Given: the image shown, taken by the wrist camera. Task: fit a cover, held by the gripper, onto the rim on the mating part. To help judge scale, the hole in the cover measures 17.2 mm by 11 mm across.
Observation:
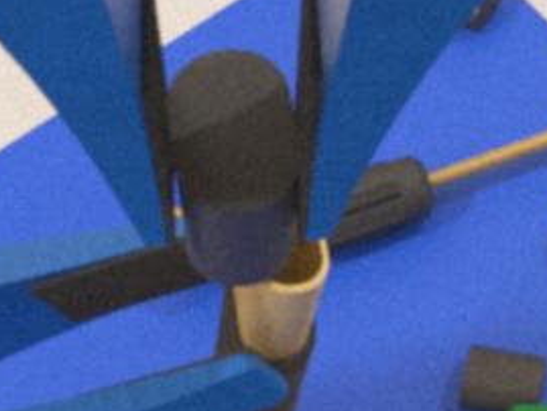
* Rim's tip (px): (286, 237)
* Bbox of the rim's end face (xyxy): [245, 183, 328, 292]
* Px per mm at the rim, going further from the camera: 6.7
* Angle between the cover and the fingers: 0°
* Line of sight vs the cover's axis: 25°
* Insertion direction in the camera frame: [-0.04, 0.40, 0.92]
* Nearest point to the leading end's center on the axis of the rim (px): (291, 213)
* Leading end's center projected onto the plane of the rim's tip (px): (232, 238)
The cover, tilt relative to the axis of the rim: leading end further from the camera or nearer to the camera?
Further
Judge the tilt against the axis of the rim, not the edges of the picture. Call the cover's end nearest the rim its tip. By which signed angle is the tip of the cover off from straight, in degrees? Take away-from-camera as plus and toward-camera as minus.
+6°
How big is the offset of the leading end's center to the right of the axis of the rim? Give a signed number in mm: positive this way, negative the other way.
-6.8
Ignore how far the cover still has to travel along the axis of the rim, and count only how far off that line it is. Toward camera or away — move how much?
1.6 mm away from the camera.
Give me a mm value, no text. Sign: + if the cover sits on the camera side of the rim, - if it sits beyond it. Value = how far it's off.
1.6
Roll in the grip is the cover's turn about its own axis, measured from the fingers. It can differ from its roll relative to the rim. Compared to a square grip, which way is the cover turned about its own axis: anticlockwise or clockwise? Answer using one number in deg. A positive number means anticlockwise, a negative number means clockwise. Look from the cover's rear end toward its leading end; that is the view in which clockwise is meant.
+6
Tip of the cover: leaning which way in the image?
Right
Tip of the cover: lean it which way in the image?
Left
